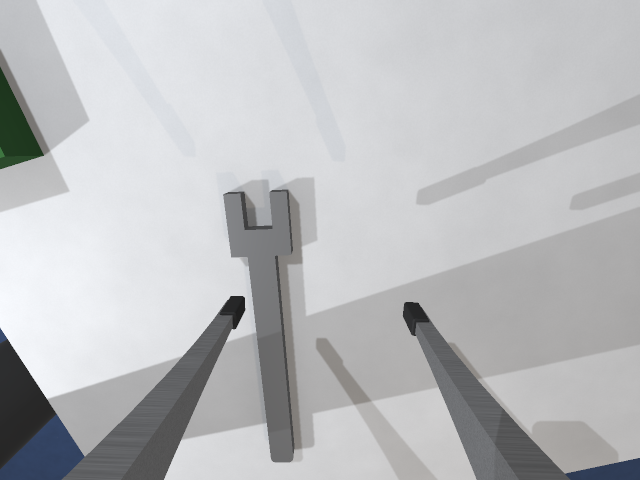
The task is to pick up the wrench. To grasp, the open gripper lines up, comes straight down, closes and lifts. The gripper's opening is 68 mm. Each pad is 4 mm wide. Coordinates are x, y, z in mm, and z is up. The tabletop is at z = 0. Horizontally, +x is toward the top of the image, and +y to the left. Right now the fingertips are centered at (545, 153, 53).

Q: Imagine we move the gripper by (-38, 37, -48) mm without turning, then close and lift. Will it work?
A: Yes.

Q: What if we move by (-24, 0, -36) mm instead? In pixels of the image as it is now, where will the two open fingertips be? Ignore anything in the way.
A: (263, 311) and (384, 316)
